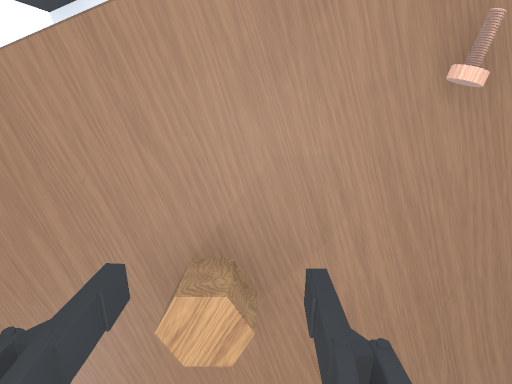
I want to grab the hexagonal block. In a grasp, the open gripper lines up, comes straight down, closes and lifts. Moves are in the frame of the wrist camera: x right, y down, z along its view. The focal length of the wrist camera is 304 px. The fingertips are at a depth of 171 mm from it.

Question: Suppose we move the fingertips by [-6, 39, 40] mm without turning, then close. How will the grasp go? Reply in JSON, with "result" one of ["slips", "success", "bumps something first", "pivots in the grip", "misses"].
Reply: {"result": "success"}
